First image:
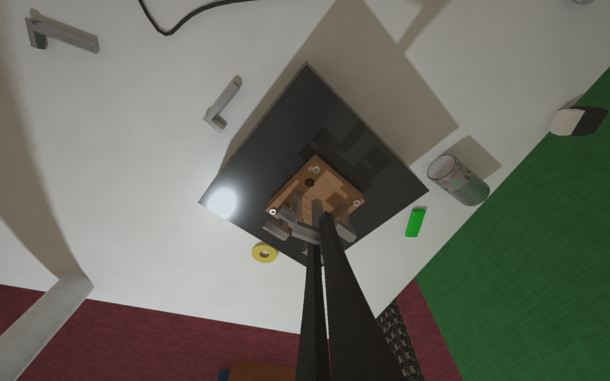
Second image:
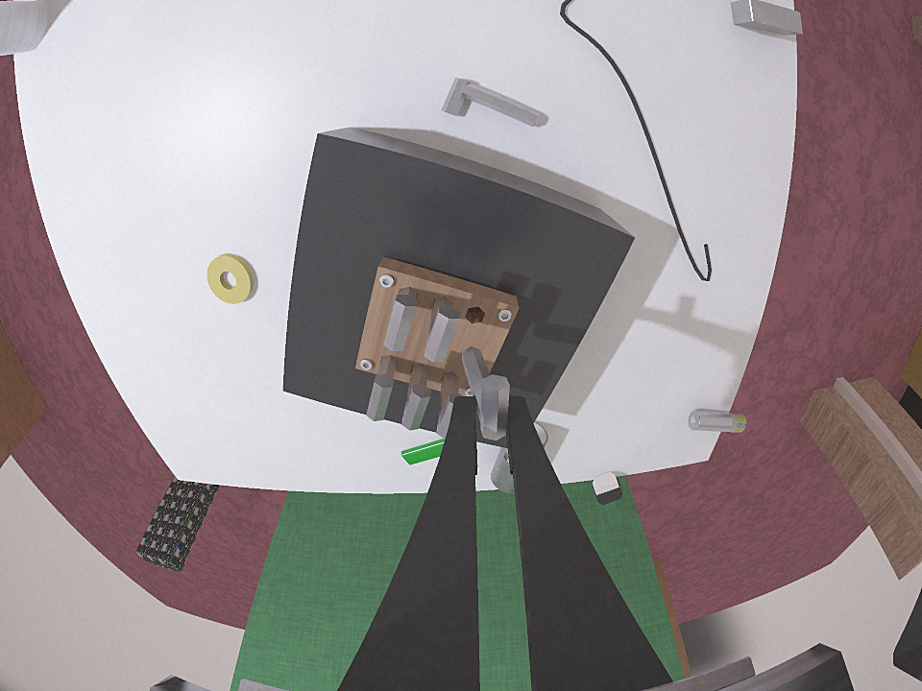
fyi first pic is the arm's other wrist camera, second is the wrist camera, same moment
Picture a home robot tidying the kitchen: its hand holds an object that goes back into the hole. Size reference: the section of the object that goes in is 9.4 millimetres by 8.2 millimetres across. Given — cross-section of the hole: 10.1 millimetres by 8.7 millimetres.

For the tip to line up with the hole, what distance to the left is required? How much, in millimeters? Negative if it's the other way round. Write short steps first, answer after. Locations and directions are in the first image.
Tip at (316, 203), hole at (309, 182)
Gap along the axis ≈ 23.8 mm
Pushed straight in, it lands at (315, 187)
Its miss has a component of 5.6 px to the right
Scale that way ≈ 1.16 px/mm
Offset = 5.6 / 1.16 = 4.8 mm
Answer: 4.8
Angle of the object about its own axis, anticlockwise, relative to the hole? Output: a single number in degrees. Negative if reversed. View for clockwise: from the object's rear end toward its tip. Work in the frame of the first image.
18
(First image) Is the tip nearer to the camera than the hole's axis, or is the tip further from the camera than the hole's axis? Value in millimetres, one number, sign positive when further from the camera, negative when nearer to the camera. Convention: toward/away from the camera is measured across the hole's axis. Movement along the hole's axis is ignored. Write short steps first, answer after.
The first image: tip at (316, 203), hole at (309, 182)
The second image: tip at (470, 354), hole at (475, 315)
Let g be the gap along the axis, d the offset away from the first image's camera, and s the offset to the right in the first image
s ≈ 4.9 mm
In the first image it looks 16.3 mm out along the axis: 0.51 g + 0.86 d - 0.02 s = 16.3
In the second image it looks -2.6 mm across the axis (right is positive): -0.91 d + 0.41 s = -2.6
Solving: g = 23.6 mm, d = 5.1 mm
Answer: 5.1
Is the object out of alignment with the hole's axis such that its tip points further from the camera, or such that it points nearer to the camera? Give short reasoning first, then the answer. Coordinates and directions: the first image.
If it were straight, the object would be seen about 36° from end-on
It's seen about 26° from end-on
Its rear end leans 36 - 26 = 10° nearer to the camera, so its tip points further from the camera
Answer: Further
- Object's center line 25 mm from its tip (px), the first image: (318, 219)
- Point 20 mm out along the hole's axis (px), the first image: (310, 195)
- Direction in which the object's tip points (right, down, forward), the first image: [0.01, -0.38, 0.92]
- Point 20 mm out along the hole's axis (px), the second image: (476, 337)
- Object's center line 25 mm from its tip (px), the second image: (481, 386)
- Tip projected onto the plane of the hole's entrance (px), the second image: (470, 327)
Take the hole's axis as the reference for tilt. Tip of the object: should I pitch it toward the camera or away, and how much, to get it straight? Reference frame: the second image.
Toward, 4°
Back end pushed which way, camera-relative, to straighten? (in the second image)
Away from the camera.
